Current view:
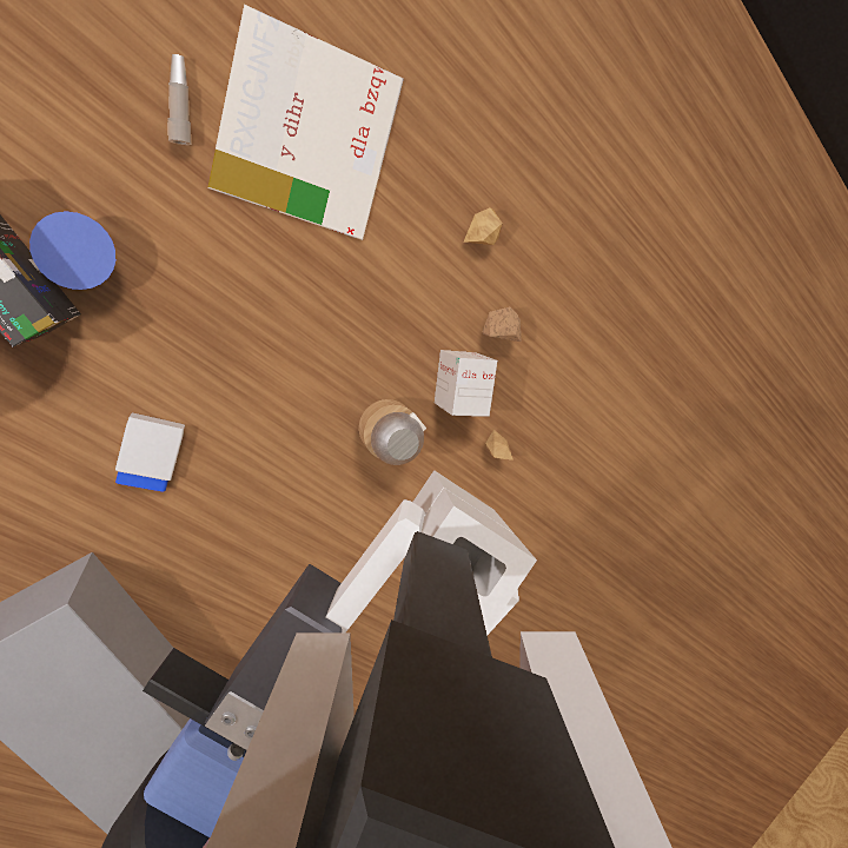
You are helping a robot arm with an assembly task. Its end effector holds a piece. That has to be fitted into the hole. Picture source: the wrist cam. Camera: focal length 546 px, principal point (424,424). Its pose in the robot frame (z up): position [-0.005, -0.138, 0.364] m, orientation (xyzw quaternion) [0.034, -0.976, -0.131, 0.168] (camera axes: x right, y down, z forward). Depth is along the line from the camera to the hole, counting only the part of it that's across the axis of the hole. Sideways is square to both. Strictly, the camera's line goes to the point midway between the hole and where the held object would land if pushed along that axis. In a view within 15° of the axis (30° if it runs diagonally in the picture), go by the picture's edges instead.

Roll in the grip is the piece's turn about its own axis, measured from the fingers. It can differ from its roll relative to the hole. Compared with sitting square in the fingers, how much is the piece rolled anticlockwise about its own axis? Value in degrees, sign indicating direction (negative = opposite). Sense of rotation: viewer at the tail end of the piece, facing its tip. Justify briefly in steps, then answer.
Across its tip, its midline runs from (411,547) to (460,566)
Square in the fingers, that would run from (409,556) to (462,556)
So it's rolled about 21° clockwise
Answer: -21

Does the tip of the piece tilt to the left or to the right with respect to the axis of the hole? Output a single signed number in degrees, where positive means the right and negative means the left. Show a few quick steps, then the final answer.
Tip at (435,556)
50 mm back along its center line: (438,659)
If it were straight, that would be at (468,668)
The difference has a component of 25.0 px to the left
At about 7.04 px/mm, that's 25.0 / 7.04 = 3.6 mm
Its tail end leans asin(3.6 / 50) = 4° that way, so its tip points to the right
Answer: +4

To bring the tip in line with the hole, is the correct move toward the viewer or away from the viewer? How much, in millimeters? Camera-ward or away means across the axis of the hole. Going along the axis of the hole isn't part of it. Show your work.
Tip at (435,556), hole at (472,566)
Gap along the axis ≈ 2.1 mm
Pushed straight in, it lands at (435,553)
Its miss has a component of 26.1 px toward the viewer
Scale that way ≈ 4.07 px/mm
Offset = 26.1 / 4.07 = 6.4 mm
Answer: away, 6.4 mm

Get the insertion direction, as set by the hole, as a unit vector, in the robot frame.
[-0.27, 0.18, -0.95]

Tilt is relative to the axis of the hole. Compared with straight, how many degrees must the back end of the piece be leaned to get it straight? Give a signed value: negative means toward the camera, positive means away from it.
+3°

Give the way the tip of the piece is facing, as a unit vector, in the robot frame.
[-0.35, 0.19, -0.92]

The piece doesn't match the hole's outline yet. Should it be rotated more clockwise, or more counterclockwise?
It should be rotated more clockwise.

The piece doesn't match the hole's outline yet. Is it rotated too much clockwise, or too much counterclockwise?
It's rotated too much counterclockwise.

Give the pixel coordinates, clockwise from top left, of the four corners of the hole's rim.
(459,534), (508,566), (486,598), (437,567)

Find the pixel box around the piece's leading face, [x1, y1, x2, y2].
[405, 532, 466, 580]

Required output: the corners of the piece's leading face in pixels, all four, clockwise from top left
(416,532), (466,551), (455,580), (405,562)

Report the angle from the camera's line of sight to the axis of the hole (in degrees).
21°

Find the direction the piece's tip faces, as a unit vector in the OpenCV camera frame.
[0.02, -0.05, 1.00]

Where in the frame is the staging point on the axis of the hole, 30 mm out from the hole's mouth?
(498,621)

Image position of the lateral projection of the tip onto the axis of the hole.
(474,569)
